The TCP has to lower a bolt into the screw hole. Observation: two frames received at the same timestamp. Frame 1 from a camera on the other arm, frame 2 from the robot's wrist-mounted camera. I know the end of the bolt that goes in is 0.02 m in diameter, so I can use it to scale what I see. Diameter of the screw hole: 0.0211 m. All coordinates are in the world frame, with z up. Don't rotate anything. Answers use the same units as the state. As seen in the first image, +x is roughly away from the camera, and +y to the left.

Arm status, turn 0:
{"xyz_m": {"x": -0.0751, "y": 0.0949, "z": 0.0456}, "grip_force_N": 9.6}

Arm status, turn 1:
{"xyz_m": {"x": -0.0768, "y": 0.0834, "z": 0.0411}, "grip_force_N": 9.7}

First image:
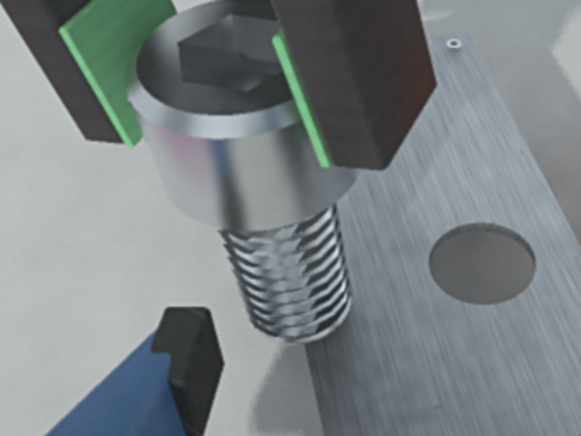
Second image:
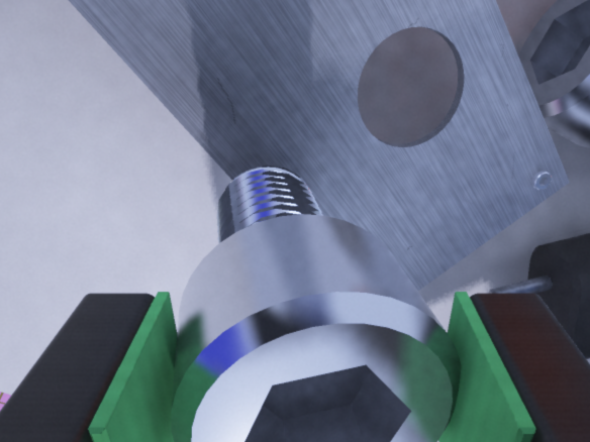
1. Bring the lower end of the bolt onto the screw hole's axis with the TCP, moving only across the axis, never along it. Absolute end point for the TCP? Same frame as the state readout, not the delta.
{"x": -0.0654, "y": 0.0495, "z": 0.0411}
